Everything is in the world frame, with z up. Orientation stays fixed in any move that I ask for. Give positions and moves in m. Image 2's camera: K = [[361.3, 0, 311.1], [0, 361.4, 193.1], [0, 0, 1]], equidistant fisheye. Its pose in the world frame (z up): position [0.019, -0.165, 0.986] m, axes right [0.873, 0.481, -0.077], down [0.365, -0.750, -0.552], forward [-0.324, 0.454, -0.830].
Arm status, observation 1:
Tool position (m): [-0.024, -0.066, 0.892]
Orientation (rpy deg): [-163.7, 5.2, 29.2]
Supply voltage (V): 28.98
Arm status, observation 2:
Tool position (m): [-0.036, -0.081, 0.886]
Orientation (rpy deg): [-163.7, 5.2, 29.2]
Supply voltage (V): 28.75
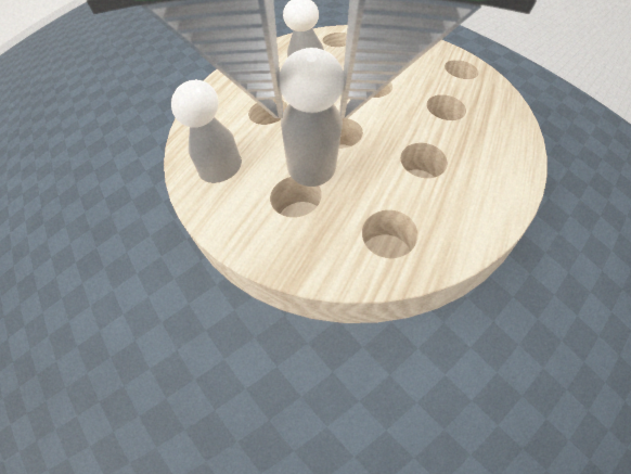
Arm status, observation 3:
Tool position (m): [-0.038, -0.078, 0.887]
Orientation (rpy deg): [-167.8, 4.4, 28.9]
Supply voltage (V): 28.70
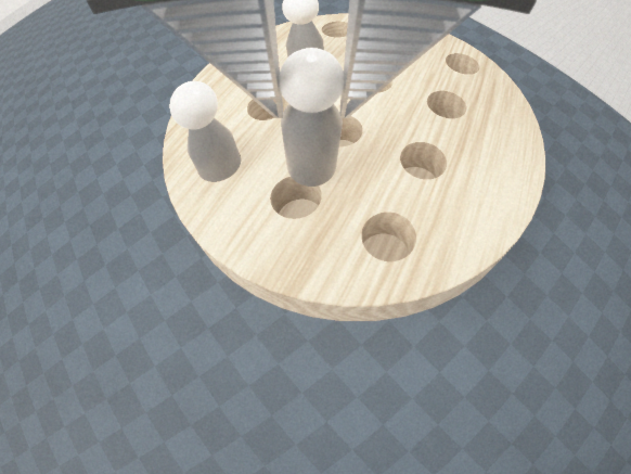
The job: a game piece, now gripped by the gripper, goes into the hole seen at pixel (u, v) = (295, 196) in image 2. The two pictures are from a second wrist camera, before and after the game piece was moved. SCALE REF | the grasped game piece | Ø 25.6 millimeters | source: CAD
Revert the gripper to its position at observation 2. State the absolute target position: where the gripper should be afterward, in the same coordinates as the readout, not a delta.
[-0.036, -0.081, 0.886]

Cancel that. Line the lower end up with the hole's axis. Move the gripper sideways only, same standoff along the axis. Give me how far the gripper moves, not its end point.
[0.000, -0.018, 0.000]

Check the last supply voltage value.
28.70 V

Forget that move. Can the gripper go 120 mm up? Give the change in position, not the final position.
[0.000, 0.000, 0.120]
